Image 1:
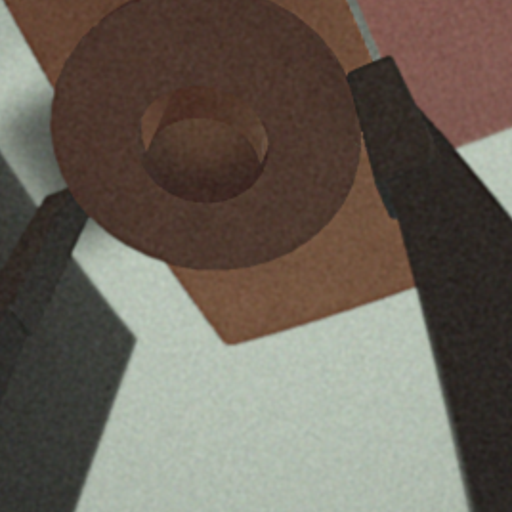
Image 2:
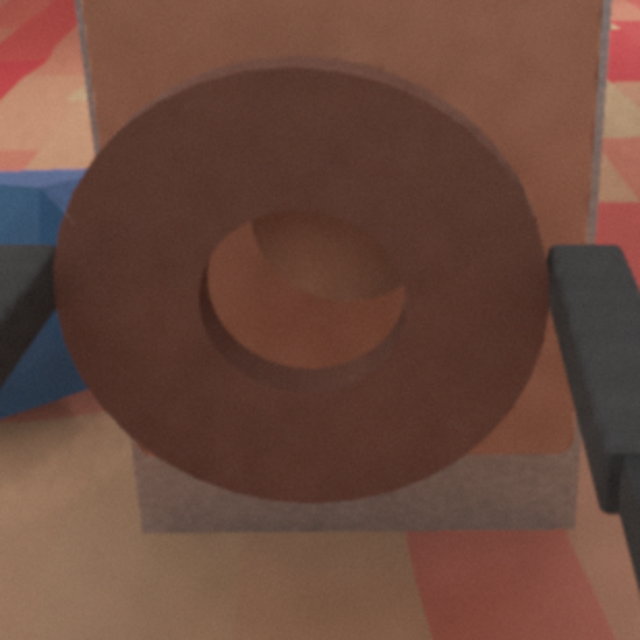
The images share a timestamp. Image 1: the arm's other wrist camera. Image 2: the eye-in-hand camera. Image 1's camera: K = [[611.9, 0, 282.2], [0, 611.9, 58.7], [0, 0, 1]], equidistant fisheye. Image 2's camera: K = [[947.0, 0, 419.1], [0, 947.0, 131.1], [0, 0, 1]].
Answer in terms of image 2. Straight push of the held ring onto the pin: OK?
Not yet. Shift the held ring 3.4 mm right and 8.6 mm closer to the camera. Then slide it straight on.
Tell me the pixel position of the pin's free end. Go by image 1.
[202, 170]
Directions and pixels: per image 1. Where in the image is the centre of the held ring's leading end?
[204, 134]
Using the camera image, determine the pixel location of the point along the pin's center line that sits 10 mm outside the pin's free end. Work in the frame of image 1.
[195, 198]
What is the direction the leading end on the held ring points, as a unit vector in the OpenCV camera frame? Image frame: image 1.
[0.00, -0.34, 0.94]
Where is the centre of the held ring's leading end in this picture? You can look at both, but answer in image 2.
[307, 283]
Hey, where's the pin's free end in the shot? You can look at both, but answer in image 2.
[347, 216]
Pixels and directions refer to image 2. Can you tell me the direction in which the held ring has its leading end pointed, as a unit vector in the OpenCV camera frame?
[0.00, -0.34, 0.94]
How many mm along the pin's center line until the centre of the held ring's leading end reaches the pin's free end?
2.2 mm
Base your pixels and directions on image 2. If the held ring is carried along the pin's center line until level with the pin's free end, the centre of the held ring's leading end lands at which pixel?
[308, 275]
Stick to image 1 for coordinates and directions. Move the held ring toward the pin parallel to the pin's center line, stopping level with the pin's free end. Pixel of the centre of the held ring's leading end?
[206, 129]
